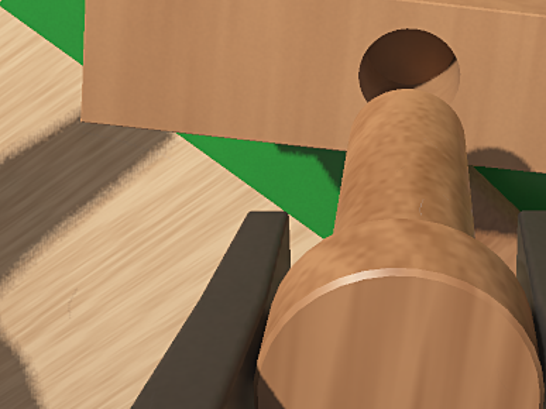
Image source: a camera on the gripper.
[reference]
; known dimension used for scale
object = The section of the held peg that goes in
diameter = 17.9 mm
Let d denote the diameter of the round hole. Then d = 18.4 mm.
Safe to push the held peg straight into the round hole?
Yes. It's lined up and straight, so slide it straight in.
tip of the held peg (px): (407, 142)
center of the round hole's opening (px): (409, 76)
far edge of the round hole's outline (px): (407, 123)
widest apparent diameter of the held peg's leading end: 116 px
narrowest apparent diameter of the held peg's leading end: 106 px
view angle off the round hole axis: 24 deg
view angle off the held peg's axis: 28 deg
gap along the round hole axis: 24 mm
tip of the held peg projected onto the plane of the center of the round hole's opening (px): (409, 77)
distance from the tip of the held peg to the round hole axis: 0 mm
